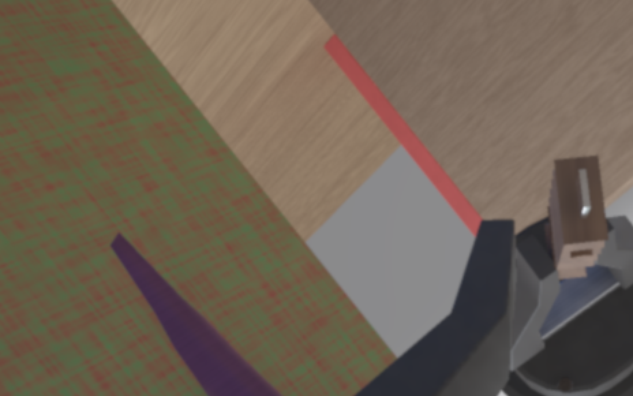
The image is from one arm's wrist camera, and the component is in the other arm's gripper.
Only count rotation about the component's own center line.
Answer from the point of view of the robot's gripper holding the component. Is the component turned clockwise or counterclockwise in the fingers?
counterclockwise
